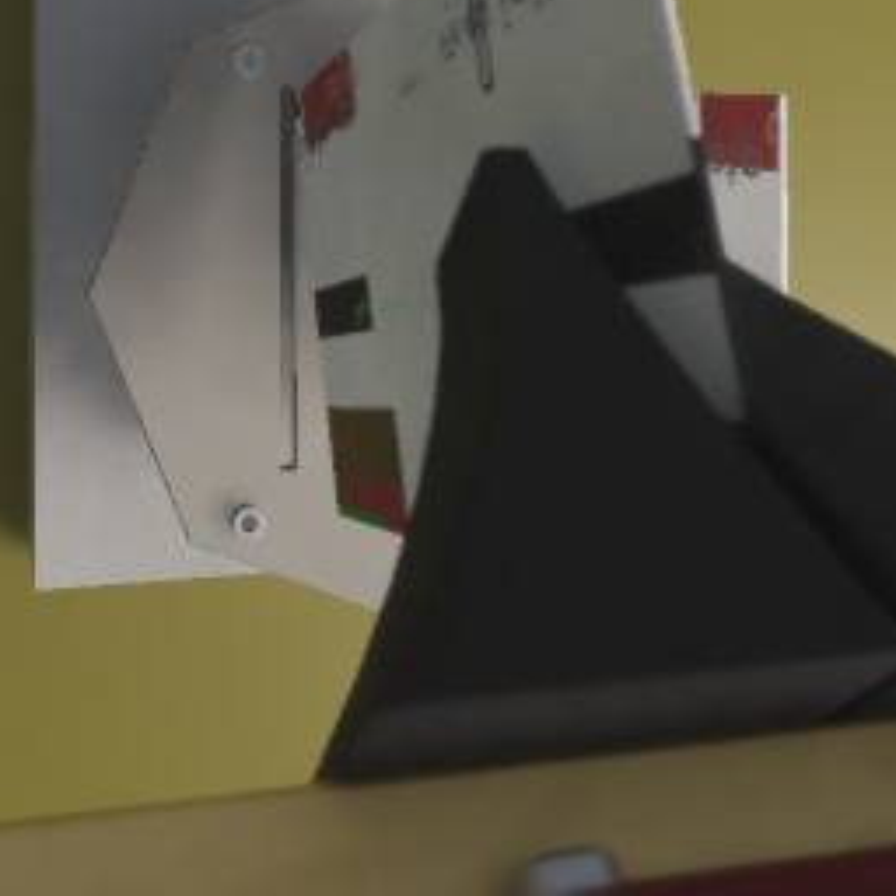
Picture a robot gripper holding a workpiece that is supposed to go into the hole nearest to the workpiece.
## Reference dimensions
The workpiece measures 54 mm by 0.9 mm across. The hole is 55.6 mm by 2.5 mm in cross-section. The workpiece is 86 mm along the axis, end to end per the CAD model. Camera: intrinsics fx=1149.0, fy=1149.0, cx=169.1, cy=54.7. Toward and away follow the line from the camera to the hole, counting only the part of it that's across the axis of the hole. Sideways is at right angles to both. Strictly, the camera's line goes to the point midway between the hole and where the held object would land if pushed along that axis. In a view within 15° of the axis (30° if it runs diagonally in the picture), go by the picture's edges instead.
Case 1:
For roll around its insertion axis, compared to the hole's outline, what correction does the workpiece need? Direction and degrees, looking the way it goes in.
Clockwise 2.0°
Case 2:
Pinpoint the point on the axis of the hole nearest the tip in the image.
(319, 296)
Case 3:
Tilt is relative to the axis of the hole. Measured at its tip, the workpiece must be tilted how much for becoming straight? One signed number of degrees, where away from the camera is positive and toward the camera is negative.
-8.8°
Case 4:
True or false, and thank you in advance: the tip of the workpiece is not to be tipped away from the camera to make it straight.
True
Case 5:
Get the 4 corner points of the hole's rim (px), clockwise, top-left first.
(279, 85), (296, 85), (296, 470), (280, 471)
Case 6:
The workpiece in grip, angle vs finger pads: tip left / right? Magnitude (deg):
2.2° left
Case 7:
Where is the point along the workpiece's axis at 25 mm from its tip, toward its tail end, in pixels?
(379, 277)
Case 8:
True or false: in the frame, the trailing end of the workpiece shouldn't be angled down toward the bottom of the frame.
False
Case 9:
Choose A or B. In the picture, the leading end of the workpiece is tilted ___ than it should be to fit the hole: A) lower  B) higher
A
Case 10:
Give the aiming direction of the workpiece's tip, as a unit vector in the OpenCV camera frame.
[-0.15, 0.28, 0.95]
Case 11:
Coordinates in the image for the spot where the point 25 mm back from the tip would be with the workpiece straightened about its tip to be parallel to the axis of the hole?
(385, 337)
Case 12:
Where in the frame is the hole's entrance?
(288, 277)
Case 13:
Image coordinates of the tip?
(317, 295)
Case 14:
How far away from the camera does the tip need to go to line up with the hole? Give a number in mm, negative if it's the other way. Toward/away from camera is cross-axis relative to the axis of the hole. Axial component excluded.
0
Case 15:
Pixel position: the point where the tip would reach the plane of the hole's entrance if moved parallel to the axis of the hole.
(285, 277)
